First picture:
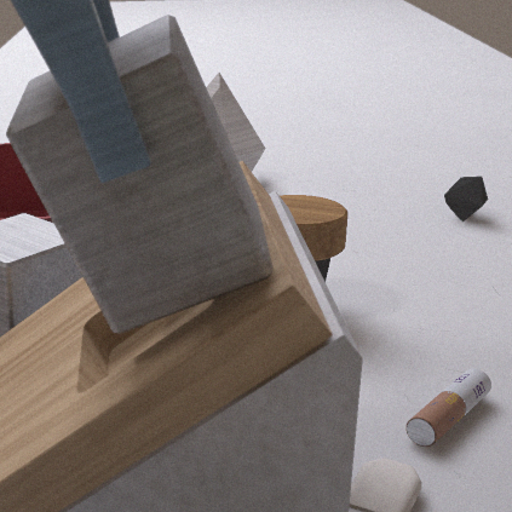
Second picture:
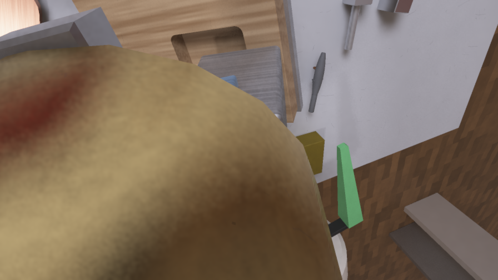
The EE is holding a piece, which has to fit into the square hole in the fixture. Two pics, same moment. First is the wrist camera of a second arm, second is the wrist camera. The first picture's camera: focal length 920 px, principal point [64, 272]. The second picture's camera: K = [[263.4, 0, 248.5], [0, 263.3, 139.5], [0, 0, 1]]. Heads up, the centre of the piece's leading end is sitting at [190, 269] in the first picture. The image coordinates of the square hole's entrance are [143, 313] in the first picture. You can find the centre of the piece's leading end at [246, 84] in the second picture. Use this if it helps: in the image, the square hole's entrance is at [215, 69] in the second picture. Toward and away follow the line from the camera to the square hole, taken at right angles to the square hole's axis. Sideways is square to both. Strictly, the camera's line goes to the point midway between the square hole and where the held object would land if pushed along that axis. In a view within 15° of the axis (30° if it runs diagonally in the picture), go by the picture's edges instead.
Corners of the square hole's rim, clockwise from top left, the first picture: [83, 322], [203, 237], [217, 301], [75, 397]
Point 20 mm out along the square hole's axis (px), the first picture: [95, 257]
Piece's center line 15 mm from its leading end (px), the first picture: [165, 219]
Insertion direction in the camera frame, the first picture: [0.64, 0.73, 0.26]
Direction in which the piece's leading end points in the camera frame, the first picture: [0.45, 0.81, 0.38]
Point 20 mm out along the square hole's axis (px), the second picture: [199, 87]
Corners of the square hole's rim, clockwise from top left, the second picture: [168, 35], [240, 25], [258, 100], [196, 102]
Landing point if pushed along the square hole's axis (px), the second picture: [249, 80]
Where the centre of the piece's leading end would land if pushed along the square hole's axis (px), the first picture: [203, 284]
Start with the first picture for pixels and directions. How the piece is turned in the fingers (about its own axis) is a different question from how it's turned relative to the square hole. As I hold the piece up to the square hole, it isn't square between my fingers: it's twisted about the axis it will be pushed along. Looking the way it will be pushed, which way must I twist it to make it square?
Counterclockwise
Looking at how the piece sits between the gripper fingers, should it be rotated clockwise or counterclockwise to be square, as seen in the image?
Counterclockwise
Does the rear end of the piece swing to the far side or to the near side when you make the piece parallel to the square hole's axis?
Far side
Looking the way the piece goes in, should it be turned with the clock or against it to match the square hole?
Against it
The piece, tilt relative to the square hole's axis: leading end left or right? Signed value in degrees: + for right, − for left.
-12
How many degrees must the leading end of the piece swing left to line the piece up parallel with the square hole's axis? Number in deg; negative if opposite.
-12
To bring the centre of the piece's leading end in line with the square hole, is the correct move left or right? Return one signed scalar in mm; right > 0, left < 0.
-16.3
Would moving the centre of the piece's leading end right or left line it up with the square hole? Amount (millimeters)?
Left, 16.3 mm
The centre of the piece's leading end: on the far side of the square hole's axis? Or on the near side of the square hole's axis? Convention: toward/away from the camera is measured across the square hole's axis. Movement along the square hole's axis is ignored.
Near side
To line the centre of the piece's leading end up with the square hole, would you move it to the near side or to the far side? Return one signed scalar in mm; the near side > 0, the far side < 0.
-12.0
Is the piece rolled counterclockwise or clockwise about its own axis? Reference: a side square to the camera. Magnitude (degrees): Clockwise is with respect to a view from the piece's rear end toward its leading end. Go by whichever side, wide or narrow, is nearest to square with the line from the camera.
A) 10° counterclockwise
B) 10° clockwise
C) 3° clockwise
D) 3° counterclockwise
B
